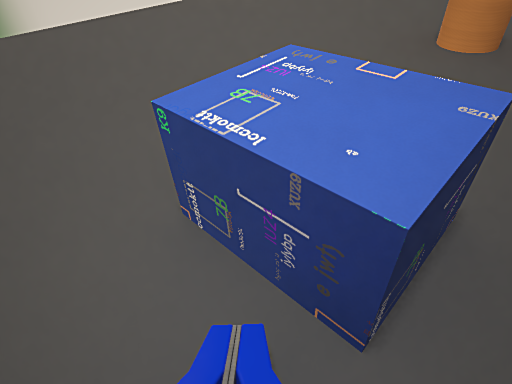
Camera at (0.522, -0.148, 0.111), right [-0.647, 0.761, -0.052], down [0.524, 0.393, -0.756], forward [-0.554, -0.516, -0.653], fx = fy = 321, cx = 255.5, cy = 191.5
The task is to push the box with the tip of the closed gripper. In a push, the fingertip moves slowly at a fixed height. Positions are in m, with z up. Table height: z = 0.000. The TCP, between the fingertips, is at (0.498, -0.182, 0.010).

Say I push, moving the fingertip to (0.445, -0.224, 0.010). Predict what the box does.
It slides, and turns clockwise by about 25° (seen from above).
